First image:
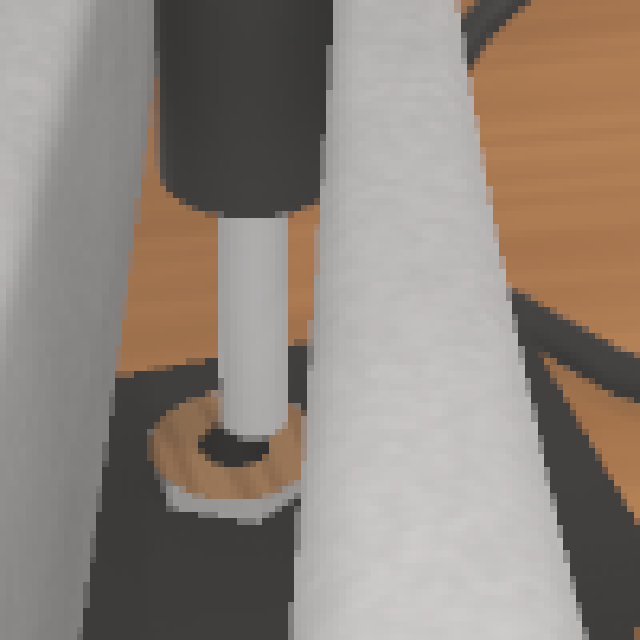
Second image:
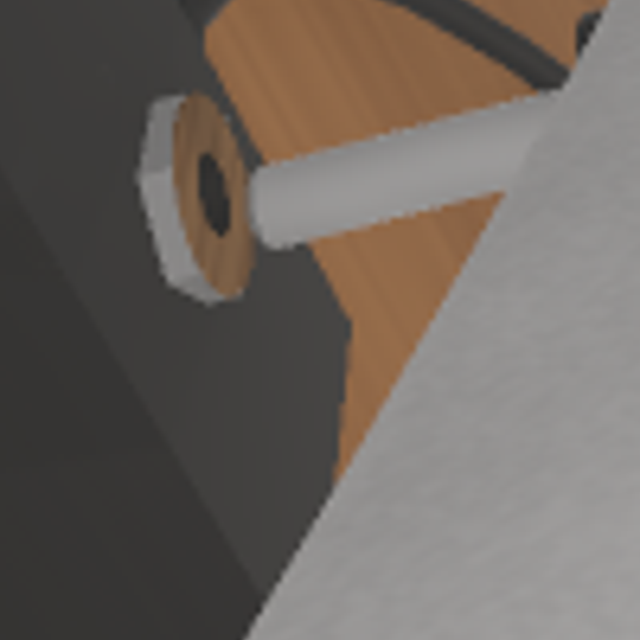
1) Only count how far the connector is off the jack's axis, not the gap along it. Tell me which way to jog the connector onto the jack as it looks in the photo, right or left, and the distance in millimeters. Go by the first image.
Left, 1.2 millimeters
